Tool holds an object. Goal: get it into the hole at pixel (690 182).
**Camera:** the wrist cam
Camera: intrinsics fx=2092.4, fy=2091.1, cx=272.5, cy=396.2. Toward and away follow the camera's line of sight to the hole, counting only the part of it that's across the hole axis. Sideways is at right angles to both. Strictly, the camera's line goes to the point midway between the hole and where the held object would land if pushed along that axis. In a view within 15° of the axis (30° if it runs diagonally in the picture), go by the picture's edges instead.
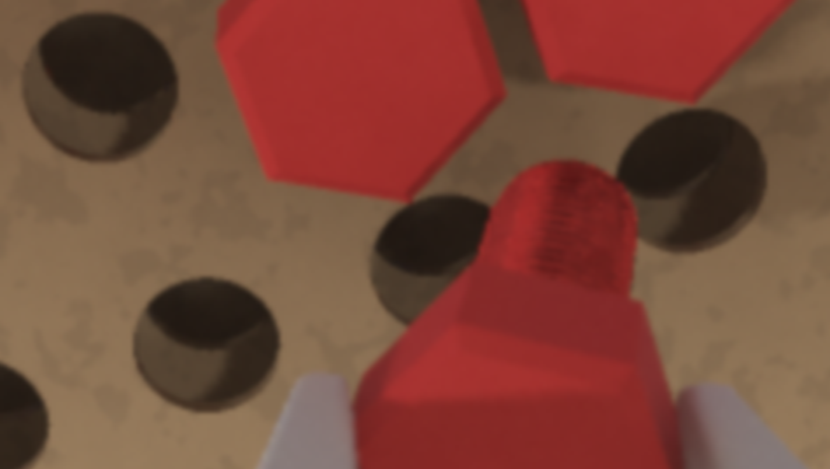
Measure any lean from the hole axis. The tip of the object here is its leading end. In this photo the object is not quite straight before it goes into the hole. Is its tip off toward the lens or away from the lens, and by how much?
Away from the lens, 6°
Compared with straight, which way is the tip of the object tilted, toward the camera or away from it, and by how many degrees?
Away from the camera, 6°
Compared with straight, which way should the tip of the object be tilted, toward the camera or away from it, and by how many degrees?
Toward the camera, 6°
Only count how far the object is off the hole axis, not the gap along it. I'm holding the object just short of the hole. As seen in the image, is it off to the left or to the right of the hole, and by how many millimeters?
To the left, 11 mm
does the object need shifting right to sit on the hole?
yes
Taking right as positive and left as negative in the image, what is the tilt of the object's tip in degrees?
10°
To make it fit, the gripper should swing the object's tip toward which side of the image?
Left
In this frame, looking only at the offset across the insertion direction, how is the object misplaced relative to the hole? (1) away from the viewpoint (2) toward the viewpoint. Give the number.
2
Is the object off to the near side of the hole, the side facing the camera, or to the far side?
near
